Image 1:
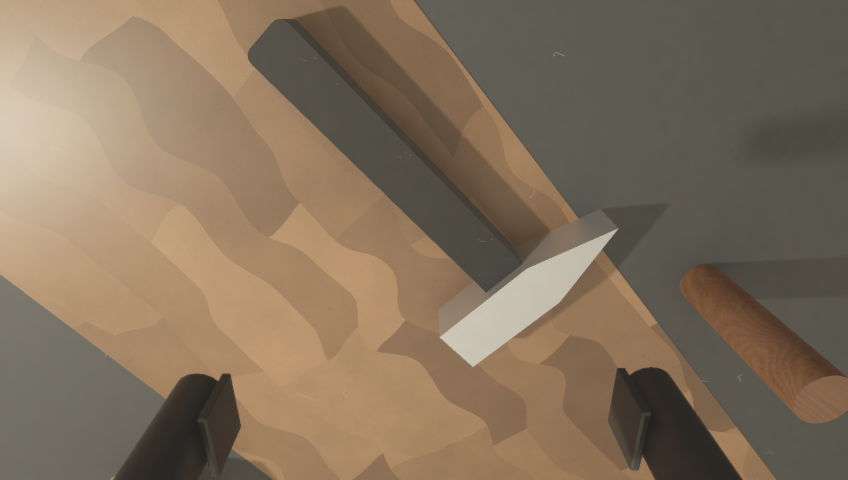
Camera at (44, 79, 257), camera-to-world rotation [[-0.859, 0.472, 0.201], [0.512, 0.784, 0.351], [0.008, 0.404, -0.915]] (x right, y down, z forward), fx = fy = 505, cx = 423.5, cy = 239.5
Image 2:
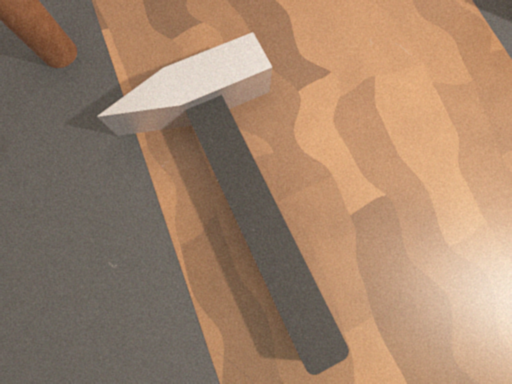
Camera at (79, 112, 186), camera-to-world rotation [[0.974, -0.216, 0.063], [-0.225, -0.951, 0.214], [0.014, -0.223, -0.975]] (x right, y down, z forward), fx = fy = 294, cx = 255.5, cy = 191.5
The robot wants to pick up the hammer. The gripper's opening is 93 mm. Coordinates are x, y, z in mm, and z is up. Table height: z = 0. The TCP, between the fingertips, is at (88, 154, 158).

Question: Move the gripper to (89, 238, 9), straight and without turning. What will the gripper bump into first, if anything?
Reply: Nothing
